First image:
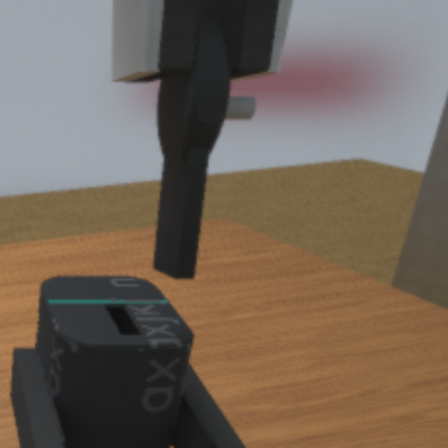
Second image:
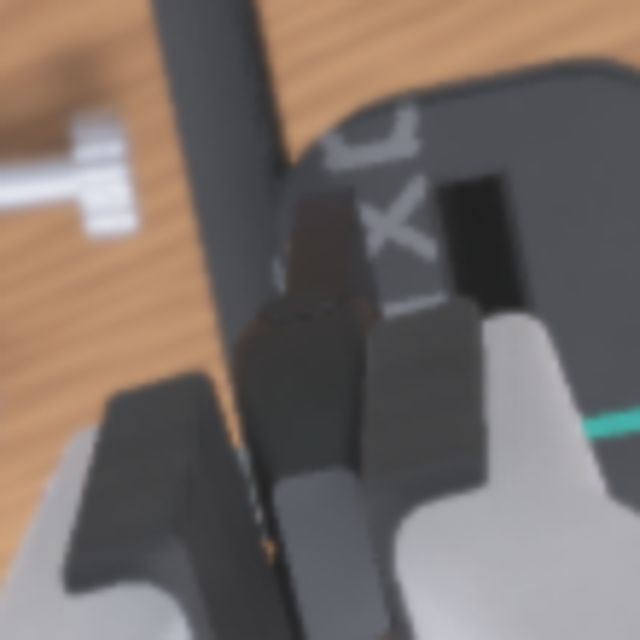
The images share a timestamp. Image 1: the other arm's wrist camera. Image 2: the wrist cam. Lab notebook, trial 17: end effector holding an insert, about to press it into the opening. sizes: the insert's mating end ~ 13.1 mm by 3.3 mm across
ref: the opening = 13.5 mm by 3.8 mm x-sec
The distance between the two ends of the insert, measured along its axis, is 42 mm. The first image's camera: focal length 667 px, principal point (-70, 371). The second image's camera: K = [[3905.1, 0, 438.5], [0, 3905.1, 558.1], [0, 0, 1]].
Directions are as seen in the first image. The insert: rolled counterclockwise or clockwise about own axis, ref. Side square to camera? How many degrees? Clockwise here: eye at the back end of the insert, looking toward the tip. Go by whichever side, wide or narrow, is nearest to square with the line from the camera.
20 degrees counterclockwise
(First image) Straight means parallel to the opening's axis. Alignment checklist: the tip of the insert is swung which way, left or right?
right
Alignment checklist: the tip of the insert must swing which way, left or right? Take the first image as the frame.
left
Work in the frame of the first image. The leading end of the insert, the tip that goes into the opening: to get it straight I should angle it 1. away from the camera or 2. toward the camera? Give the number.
1
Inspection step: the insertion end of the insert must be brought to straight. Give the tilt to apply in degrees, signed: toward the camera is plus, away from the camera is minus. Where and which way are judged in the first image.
-11°
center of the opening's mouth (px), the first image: (124, 319)
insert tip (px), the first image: (172, 274)
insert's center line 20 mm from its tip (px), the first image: (184, 161)
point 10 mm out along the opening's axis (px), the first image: (131, 270)
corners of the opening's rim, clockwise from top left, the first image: (106, 305), (124, 305), (143, 334), (123, 334)
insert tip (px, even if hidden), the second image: (351, 300)
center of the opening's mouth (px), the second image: (488, 294)
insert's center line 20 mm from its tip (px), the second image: (342, 410)
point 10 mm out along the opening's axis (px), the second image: (483, 311)
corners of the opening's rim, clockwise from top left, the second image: (433, 186), (497, 173), (543, 402), (479, 414)
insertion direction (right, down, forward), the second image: [0.04, -0.16, 0.99]
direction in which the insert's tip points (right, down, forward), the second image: [0.00, -0.34, 0.94]
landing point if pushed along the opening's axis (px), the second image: (362, 285)
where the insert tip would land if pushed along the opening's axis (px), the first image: (163, 323)
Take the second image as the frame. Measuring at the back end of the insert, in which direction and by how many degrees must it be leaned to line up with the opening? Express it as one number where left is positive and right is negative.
+2°
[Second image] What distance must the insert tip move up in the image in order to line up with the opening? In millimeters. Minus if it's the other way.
-0.5
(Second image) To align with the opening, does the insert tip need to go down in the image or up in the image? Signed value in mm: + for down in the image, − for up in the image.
0.5
